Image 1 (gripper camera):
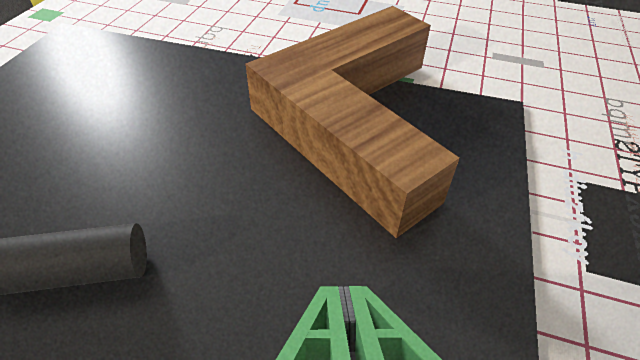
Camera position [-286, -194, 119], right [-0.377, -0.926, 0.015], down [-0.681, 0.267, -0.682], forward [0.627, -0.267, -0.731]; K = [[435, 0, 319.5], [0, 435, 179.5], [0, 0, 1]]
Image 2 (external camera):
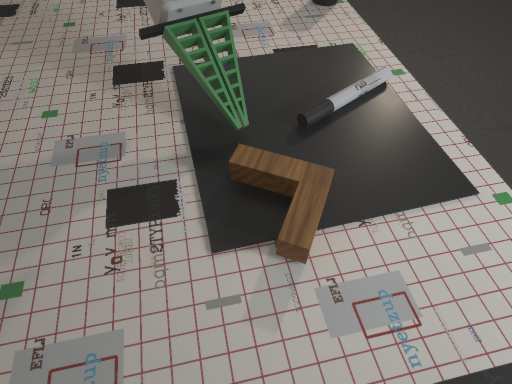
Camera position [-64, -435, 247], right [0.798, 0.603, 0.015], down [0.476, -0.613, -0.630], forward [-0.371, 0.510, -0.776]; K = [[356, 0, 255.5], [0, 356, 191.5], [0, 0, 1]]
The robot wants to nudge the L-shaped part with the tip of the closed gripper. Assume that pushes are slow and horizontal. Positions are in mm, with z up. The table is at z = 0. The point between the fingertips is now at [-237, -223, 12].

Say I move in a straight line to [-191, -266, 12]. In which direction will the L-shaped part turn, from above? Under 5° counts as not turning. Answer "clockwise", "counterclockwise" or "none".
counterclockwise
